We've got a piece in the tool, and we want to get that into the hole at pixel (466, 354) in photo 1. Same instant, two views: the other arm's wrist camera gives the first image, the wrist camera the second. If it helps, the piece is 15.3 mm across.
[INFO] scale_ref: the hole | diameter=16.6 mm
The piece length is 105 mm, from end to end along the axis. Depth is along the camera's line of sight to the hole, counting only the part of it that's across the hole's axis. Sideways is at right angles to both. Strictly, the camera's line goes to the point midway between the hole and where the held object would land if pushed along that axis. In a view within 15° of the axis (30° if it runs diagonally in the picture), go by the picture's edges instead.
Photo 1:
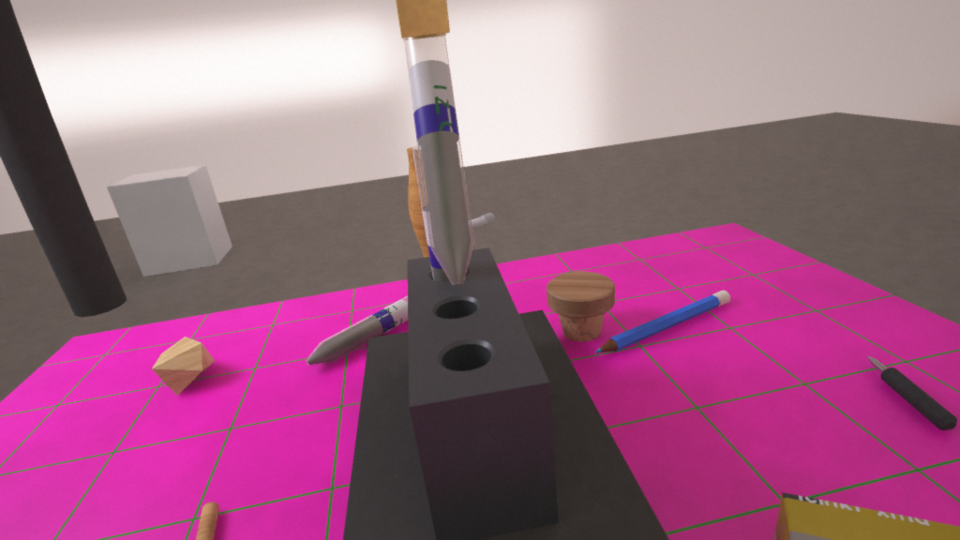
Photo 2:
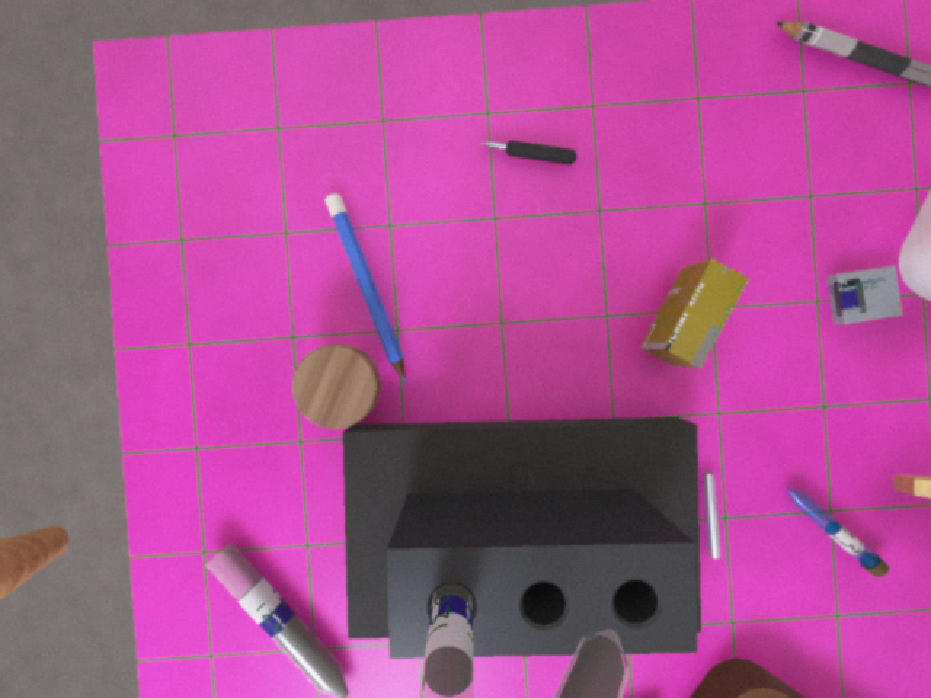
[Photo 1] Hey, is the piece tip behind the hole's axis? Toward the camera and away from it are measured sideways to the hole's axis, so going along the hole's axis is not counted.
Yes
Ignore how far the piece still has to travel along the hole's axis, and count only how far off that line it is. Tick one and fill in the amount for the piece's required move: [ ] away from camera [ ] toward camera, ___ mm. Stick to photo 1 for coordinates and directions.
Toward camera, 16 mm
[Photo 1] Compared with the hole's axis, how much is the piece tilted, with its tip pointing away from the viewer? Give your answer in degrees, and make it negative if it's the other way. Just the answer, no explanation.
-30.4
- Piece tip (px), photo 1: [457, 284]
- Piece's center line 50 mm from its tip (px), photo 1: [439, 146]
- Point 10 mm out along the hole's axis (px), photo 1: [462, 328]
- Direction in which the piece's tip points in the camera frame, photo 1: [0.14, 0.98, -0.12]
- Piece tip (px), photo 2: [611, 634]
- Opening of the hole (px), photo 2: [637, 603]
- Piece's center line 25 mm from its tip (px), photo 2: [593, 685]
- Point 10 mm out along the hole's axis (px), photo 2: [648, 620]
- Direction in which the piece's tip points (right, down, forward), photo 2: [0.51, 0.01, 0.86]
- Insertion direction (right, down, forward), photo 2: [0.01, -0.01, 1.00]
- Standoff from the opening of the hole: 18 mm
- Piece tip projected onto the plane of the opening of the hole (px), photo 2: [595, 601]
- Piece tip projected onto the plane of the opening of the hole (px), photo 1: [464, 330]
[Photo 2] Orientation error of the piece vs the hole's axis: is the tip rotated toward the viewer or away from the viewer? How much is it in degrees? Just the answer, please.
Away, 17.0 deg
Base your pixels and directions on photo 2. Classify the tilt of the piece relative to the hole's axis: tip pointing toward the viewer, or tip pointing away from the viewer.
Away
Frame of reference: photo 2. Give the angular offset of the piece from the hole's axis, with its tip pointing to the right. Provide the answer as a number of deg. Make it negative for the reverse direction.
25.6
